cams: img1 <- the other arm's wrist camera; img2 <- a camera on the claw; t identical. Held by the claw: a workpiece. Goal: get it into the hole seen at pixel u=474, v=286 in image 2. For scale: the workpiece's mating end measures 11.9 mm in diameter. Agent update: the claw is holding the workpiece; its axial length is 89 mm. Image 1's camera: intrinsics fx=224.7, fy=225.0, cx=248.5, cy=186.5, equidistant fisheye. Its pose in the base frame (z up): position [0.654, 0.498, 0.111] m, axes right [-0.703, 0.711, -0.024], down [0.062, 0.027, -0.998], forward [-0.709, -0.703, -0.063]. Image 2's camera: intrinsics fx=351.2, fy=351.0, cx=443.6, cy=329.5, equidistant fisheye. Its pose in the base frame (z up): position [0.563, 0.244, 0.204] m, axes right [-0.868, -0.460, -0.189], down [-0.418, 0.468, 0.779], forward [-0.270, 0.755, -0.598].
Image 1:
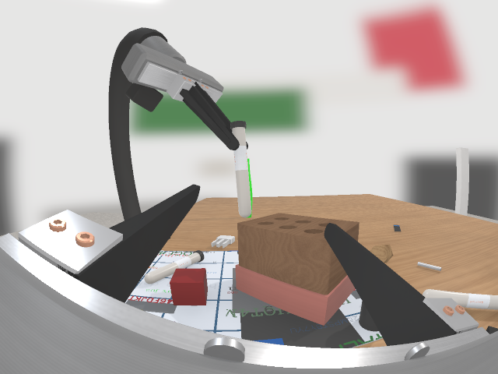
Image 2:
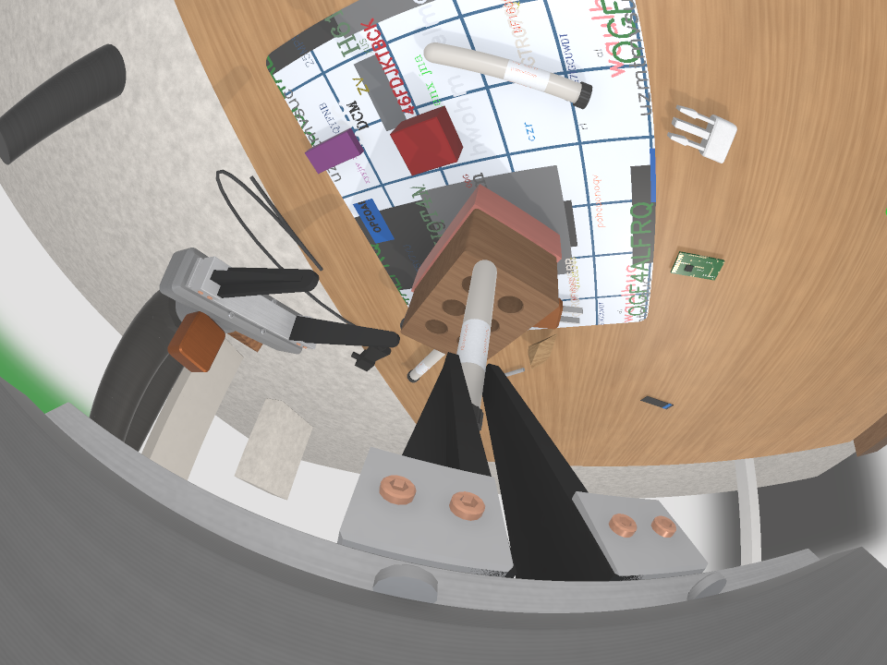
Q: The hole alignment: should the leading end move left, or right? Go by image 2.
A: Left
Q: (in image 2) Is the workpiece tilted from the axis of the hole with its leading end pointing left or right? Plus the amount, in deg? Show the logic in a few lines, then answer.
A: Leading end at [485, 264]
50 mm back along its center line: [474, 340]
If it were straight, that would be at [472, 344]
The difference has a component of 1.1 px right
At about 2.44 px/mm, that's 1.1 / 2.44 = 0.5 mm
Its back end leans asin(0.5 / 50) = 1° that way, so its leading end points left
Answer: 1 degree left
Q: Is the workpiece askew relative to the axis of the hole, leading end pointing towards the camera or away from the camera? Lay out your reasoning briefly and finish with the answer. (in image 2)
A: Leading end at [485, 264]
50 mm back along its center line: [474, 340]
If it were straight, that would be at [472, 344]
The difference has a component of 4.5 px towards the camera
At about 1.43 px/mm, that's 4.5 / 1.43 = 3.1 mm
Its back end leans asin(3.1 / 50) = 4° that way, so its leading end points away from the camera
Answer: Away
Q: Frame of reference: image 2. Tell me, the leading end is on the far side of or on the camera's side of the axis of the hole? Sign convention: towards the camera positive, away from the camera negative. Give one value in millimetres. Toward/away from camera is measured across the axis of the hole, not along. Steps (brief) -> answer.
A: Image 2: leading end at [485, 264], hole at [474, 286]
Image 1: leading end at [245, 217], hole at [265, 222]
Let g be the gap along the axis, d the offset away from image 2's camera, and s the offset to the right in image 2
s ≈ 3.8 mm
In image 2 it looks -11.9 mm out along the axis: 0.71 g + 0.7 d - 0.01 s = -11.9
In image 1 it looks 5.2 mm out along the axis: 0.97 g - 0.06 d + 0.21 s = 5.2
Solving: g = 3.3 mm, d = -20.3 mm
Answer: 20.3
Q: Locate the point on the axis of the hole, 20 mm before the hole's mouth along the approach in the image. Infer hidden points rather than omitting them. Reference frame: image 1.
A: [265, 200]
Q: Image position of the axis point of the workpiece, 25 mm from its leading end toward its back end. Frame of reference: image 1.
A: [243, 190]
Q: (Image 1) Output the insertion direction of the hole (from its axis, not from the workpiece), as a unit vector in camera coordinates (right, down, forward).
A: [0.02, 1.00, 0.06]
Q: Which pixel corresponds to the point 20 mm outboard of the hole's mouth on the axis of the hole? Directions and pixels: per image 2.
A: [469, 313]
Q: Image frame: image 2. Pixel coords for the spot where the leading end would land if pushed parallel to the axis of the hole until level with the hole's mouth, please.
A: [486, 260]
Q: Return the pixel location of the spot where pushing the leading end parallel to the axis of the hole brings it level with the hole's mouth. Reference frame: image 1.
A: [245, 220]
